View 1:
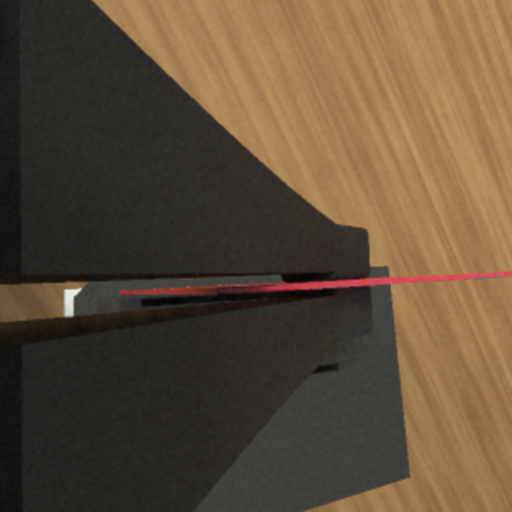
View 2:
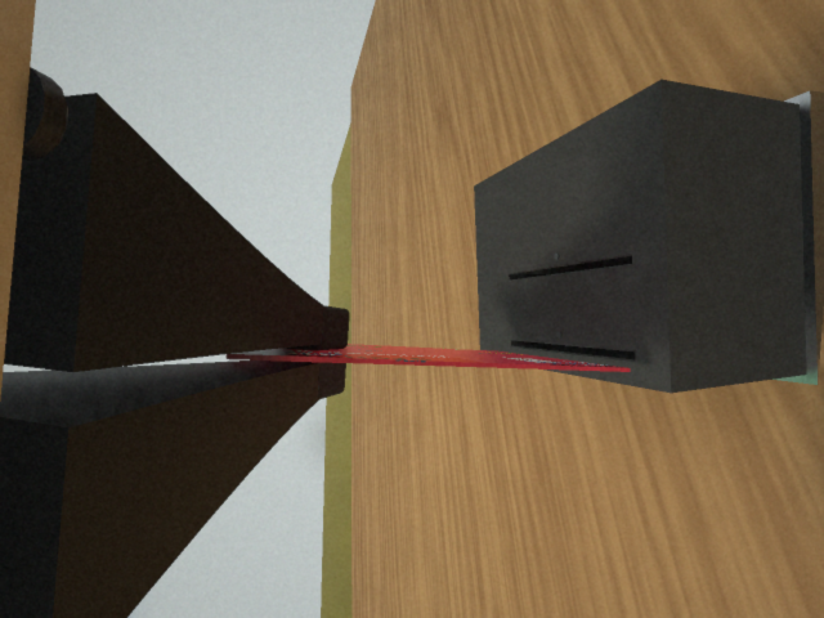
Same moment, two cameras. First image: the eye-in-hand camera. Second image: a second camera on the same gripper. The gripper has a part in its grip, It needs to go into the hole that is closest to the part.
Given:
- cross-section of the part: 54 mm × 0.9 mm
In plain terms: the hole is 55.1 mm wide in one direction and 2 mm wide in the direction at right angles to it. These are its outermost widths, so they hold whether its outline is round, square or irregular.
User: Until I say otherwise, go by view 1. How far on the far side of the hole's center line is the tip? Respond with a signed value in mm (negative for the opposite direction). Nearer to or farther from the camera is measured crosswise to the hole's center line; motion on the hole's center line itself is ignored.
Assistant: -6
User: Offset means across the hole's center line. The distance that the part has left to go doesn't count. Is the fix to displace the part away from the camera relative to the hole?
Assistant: Yes
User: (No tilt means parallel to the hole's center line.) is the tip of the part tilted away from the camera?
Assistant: yes
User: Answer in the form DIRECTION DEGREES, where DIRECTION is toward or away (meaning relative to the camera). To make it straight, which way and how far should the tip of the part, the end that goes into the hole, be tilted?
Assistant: toward 4
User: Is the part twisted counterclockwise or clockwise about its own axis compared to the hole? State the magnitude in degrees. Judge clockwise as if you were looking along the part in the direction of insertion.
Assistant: 0°
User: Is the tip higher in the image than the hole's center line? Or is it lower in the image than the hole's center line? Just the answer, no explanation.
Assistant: Higher
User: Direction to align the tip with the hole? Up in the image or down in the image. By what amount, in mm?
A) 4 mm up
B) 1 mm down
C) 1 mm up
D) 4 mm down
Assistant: D
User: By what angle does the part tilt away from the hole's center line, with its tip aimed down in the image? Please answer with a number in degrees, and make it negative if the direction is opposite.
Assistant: -6
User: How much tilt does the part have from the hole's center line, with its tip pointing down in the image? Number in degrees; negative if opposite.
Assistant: -6
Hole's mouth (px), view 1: [246, 296]
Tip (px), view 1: [232, 286]
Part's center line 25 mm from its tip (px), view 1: [263, 285]
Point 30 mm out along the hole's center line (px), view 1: [288, 283]
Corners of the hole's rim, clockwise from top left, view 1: [142, 298], [330, 288], [331, 294], [143, 306]
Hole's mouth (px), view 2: [560, 348]
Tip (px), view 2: [551, 359]
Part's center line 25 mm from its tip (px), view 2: [475, 356]
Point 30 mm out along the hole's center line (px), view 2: [472, 355]
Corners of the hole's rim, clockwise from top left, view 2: [510, 340], [632, 351], [632, 359], [510, 345]
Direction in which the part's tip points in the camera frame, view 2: [0.93, 0.07, 0.37]
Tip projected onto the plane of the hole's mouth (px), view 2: [576, 357]
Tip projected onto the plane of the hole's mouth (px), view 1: [222, 290]
